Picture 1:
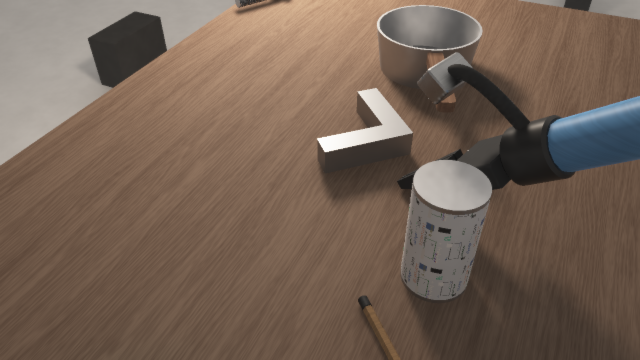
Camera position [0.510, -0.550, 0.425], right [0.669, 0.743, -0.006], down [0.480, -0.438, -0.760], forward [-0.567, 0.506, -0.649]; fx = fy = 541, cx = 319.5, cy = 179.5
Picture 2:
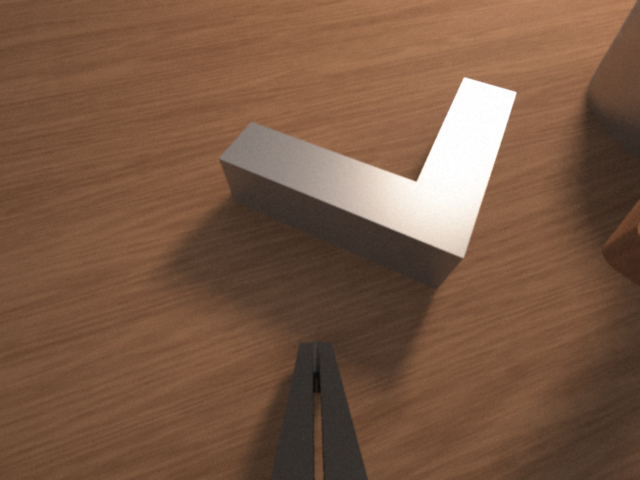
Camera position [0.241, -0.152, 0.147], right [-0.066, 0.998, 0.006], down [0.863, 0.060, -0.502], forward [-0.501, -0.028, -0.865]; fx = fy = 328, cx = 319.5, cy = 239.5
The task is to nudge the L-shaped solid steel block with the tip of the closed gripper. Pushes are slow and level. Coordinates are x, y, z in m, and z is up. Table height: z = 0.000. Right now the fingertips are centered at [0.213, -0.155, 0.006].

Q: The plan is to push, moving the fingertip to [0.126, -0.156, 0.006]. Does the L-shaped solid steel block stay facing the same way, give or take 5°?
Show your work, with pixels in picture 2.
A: The push goes from [315, 350] to [324, 188].
In picture 2, it goes mostly up.
The center of mass is at [393, 182]. Projected to the push's height, it's at [389, 195].
The push's line passes left of the center of mass.
Pushing up, left of the center of mass, turns it clockwise.
Answer: No
